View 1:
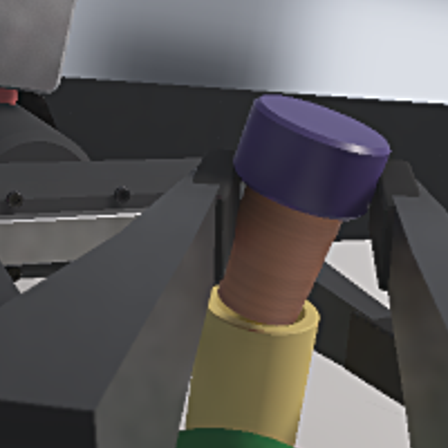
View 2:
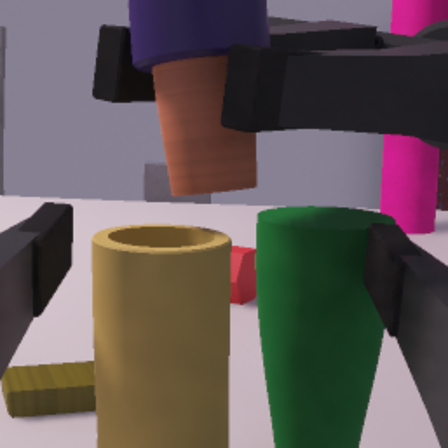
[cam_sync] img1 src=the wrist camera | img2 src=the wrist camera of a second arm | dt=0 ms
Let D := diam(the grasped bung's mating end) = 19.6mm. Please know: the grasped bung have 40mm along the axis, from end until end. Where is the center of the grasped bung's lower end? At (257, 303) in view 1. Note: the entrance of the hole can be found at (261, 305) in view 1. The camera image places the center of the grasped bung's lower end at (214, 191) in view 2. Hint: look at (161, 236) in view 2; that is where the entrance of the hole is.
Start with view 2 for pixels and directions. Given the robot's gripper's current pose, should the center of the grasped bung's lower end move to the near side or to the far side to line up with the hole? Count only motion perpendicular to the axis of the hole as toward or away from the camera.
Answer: near side
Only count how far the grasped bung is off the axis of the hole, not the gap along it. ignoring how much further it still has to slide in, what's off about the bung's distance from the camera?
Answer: it's too far
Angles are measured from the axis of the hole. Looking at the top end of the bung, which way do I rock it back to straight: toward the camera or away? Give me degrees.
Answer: Toward the camera, 6°
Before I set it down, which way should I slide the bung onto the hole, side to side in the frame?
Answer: Left
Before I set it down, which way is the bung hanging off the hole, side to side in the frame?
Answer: Right
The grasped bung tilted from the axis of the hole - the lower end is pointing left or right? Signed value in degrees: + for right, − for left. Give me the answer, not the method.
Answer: 7
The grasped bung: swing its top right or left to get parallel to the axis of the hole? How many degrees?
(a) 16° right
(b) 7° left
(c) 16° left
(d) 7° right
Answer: d
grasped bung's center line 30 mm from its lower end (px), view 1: (307, 167)
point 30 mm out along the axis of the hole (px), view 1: (283, 175)
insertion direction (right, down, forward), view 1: [-0.20, 0.97, 0.15]
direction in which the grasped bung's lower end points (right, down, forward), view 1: [-0.36, 0.92, 0.13]
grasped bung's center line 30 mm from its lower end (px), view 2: (200, 39)
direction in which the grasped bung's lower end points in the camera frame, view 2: [0.10, 1.00, 0.00]
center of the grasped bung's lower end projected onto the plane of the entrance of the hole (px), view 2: (214, 226)
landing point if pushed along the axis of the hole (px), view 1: (252, 334)
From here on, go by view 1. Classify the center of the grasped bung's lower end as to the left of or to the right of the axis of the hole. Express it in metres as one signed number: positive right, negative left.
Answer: -0.0008
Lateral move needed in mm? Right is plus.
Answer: 0.8 mm
